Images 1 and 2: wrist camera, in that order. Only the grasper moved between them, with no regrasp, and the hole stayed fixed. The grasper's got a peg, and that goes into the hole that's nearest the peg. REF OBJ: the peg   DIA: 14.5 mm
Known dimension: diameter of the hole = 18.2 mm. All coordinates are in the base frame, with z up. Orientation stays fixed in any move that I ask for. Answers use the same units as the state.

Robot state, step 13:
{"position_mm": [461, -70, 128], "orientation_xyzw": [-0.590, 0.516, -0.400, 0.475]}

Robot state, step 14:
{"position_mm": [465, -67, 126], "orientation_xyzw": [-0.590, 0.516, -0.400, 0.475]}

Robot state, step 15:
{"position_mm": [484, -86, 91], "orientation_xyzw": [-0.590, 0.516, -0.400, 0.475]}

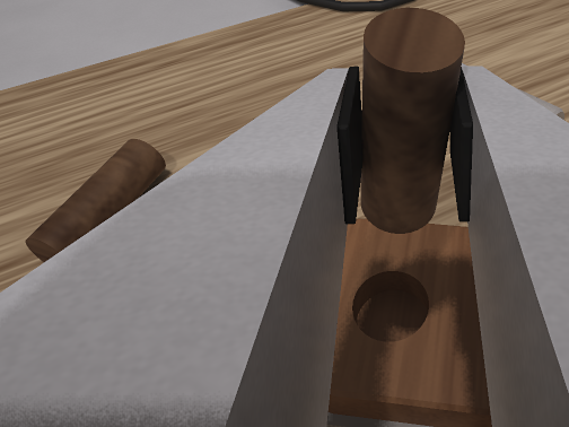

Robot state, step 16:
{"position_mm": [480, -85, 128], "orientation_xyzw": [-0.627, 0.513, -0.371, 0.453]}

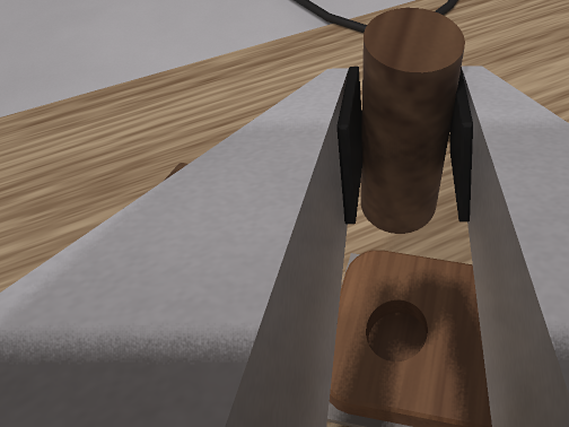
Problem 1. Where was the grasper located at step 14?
[465, -67, 126]

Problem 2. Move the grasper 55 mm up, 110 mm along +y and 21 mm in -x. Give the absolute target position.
[459, 25, 183]
